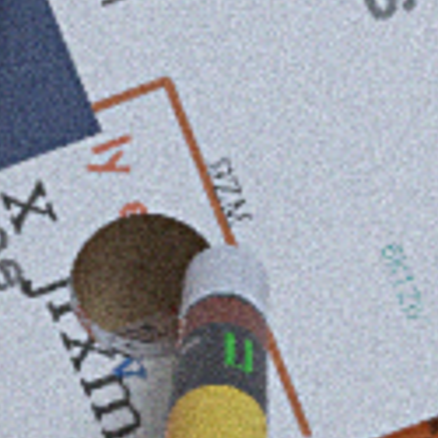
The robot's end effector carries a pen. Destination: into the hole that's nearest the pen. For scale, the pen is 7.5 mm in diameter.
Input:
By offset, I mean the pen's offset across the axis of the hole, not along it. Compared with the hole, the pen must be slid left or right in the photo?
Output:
Left

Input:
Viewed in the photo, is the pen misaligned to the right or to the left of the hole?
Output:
Right

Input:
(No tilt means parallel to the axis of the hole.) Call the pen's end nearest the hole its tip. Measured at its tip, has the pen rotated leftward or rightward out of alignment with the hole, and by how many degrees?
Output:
Rightward, 3.0°

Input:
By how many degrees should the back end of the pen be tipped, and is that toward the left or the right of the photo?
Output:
3.0°, toward the right.

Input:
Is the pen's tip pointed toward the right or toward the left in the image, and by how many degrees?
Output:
Toward the right, 3.0°

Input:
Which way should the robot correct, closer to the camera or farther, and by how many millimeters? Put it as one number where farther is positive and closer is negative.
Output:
+3 mm
